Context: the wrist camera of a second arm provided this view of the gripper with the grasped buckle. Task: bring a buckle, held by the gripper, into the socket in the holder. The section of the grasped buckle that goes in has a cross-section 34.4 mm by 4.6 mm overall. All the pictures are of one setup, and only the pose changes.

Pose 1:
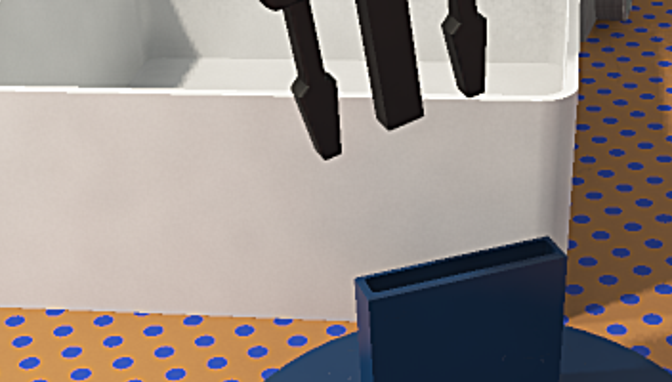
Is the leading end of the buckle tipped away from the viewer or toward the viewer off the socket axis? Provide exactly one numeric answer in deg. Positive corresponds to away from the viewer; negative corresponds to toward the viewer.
+10
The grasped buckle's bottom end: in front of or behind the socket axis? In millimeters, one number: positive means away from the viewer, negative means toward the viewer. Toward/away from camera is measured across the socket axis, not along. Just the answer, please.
+8.2
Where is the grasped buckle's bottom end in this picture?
[400, 119]
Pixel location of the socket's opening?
[461, 265]

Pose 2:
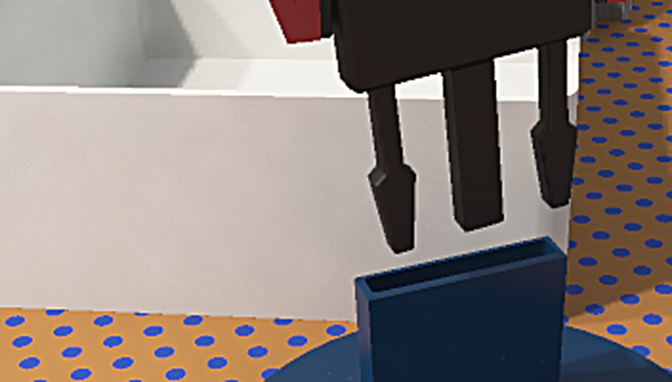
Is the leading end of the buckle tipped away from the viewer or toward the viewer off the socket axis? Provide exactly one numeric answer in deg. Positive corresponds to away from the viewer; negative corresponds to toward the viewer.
+2
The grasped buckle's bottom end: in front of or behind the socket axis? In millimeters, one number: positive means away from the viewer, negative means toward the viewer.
-8.8
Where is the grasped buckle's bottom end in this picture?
[479, 222]
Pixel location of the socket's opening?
[461, 265]

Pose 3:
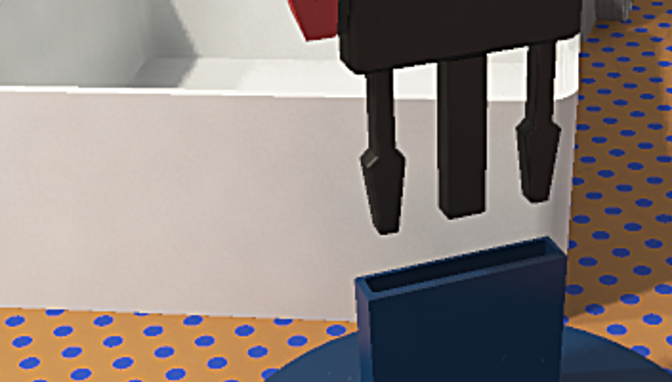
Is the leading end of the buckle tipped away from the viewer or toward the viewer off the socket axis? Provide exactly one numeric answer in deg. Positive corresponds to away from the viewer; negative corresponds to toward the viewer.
0
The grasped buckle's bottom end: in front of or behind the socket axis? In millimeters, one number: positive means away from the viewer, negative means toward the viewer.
0.0
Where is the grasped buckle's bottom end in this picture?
[461, 211]
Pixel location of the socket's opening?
[461, 265]

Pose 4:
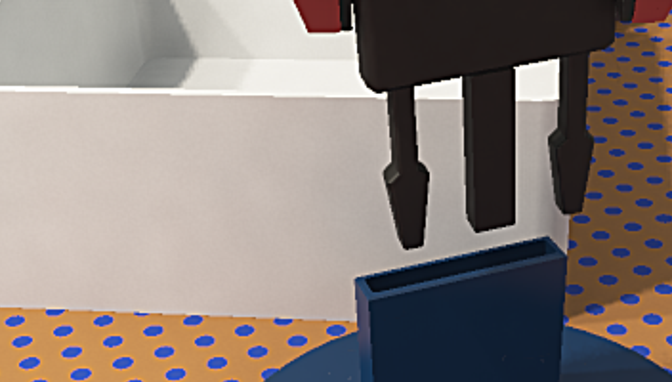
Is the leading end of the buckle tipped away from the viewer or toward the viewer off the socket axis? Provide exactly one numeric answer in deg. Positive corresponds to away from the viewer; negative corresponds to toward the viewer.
+4
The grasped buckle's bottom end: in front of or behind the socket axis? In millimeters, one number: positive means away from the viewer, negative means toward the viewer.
-6.9
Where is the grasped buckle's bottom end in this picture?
[490, 223]
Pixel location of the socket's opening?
[461, 265]

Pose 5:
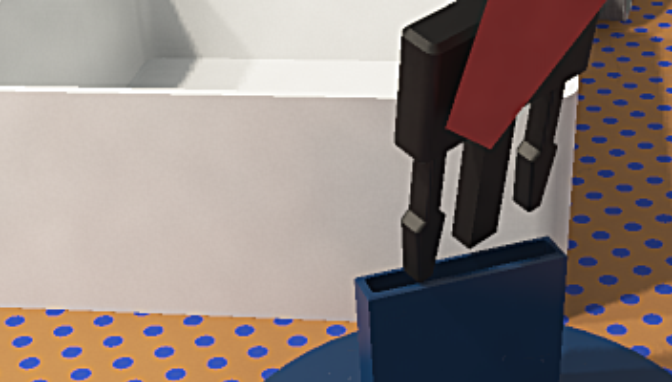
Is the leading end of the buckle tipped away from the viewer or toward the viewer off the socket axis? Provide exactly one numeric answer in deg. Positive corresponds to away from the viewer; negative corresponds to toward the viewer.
+14
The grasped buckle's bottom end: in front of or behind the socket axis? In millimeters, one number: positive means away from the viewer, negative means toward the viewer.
+5.2
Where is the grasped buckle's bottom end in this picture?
[473, 235]
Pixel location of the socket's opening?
[461, 265]

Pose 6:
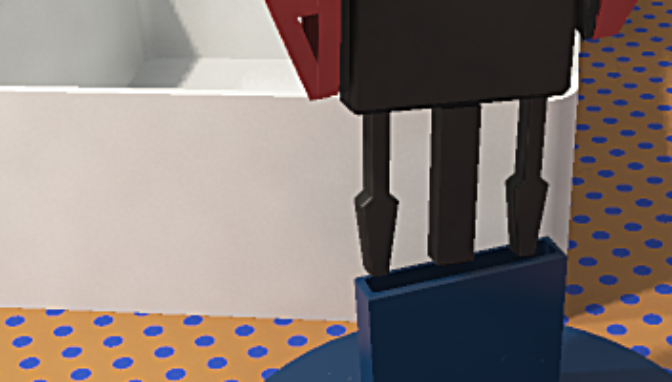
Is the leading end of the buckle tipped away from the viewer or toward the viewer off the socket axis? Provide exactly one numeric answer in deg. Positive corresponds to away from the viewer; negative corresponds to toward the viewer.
-7
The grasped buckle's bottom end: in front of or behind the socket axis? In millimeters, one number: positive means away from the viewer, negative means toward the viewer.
-1.0
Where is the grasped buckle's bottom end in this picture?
[450, 260]
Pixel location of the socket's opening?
[461, 265]

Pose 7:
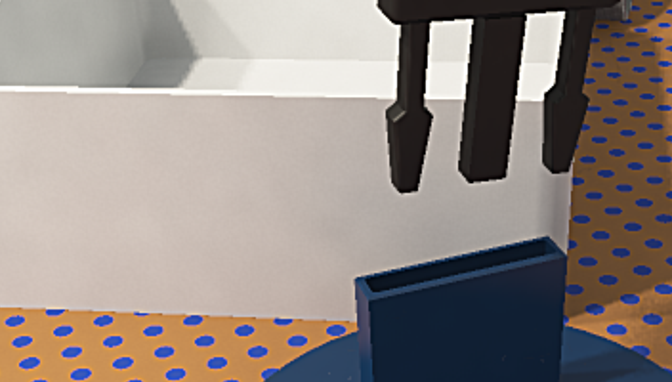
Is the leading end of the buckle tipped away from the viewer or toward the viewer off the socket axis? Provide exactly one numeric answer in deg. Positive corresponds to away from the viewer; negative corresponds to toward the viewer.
+1
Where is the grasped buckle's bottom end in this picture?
[481, 176]
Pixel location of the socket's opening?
[461, 265]

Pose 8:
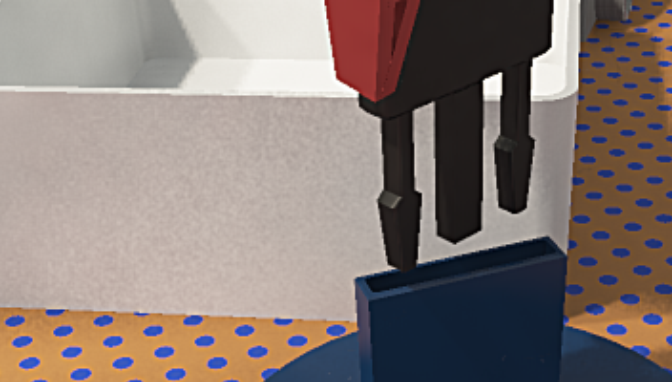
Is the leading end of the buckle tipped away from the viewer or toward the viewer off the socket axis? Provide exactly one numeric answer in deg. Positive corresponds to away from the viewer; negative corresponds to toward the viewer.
0
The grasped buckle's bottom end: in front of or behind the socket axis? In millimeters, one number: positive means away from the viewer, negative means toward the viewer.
+2.5
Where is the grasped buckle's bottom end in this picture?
[459, 234]
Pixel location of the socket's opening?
[461, 265]
